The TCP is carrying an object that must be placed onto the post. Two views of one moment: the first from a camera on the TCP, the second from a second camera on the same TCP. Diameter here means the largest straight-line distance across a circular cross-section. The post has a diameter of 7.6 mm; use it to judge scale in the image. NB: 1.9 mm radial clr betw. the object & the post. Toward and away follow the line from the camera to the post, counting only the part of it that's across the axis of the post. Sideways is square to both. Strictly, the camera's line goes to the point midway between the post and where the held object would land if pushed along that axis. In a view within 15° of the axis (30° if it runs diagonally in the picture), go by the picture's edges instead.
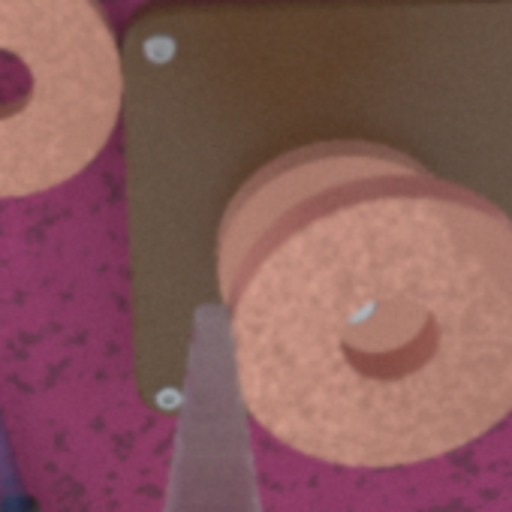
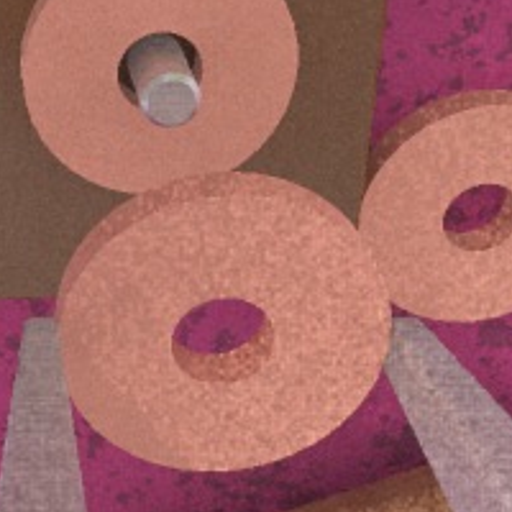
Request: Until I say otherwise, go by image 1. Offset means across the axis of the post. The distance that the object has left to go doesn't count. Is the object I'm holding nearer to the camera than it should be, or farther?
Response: It's nearer than it should be.
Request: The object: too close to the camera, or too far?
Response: Too close
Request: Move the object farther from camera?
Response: Yes
